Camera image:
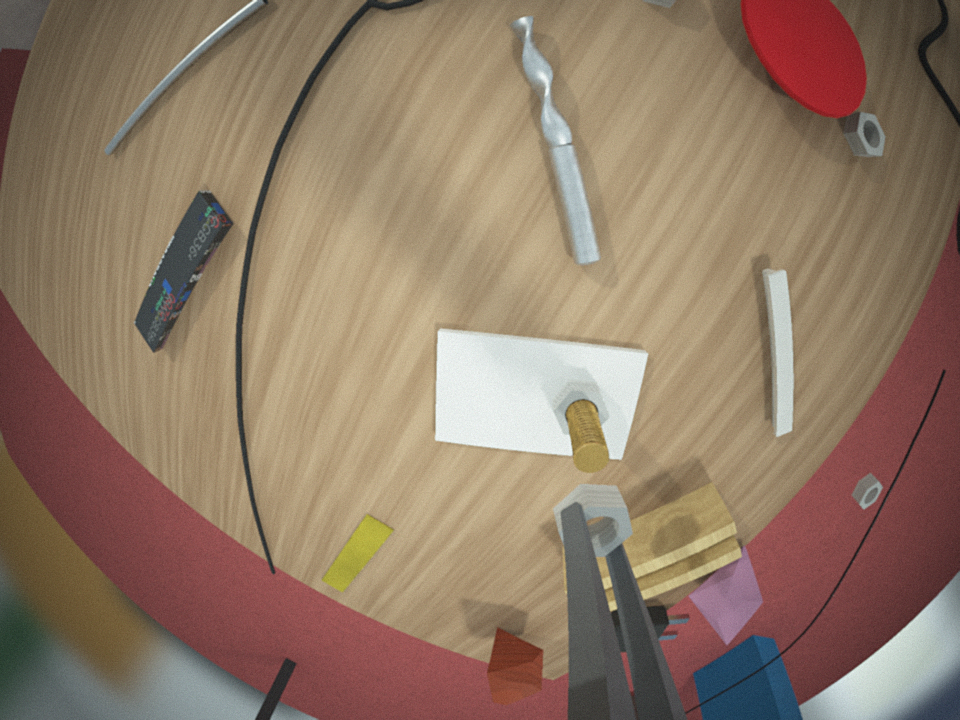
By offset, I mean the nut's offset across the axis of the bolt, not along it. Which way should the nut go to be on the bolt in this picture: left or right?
right
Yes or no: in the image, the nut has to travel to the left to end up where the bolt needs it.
No
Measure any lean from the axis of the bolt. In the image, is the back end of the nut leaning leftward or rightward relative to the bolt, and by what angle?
Rightward, 7°
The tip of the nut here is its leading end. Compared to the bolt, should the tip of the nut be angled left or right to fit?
Right.
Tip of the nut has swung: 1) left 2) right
1
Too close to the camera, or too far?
Too far.
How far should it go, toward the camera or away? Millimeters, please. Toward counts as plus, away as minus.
+7.5 mm
